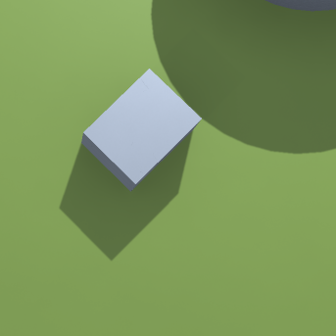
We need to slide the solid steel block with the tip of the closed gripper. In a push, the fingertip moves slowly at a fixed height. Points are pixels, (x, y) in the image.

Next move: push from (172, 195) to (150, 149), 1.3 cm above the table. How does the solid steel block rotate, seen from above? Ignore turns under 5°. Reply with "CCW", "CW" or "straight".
straight
